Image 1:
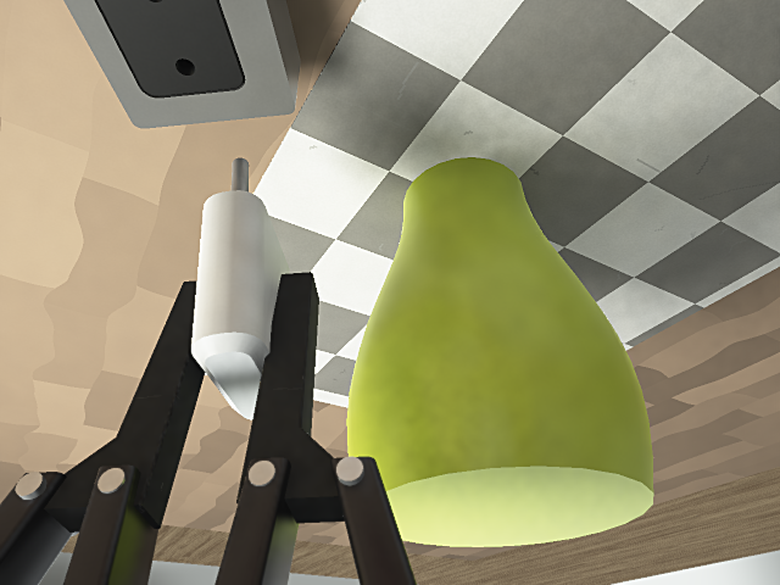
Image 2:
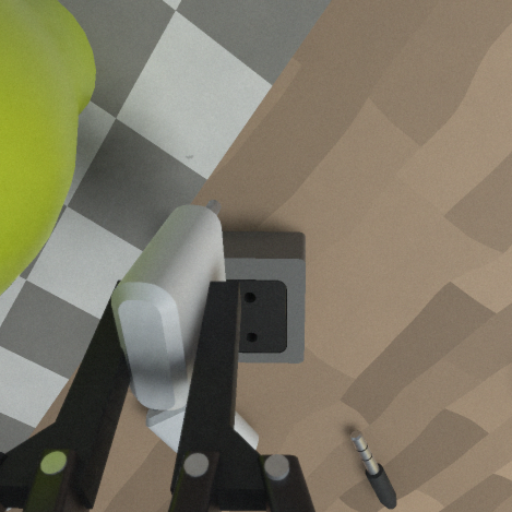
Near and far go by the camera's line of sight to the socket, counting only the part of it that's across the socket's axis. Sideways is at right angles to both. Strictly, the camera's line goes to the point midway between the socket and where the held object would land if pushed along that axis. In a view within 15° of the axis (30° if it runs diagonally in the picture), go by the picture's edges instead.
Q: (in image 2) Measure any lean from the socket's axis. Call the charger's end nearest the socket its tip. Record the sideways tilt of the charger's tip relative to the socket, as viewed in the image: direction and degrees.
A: Right, 6°

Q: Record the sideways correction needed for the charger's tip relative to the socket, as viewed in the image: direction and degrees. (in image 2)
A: Left, 6°

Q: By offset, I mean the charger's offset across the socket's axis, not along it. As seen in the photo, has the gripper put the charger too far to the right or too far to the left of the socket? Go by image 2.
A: It has put it too far to the left.

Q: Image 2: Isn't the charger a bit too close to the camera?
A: Yes

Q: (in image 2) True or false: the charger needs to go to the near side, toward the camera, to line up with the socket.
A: False

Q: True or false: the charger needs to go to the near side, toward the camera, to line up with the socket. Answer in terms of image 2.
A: False

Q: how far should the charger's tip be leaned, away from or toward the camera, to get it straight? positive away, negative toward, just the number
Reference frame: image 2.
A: +2°

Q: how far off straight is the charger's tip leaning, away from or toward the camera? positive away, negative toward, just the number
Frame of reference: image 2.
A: -2°

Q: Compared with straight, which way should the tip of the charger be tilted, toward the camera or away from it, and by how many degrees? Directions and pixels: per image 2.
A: Away from the camera, 2°
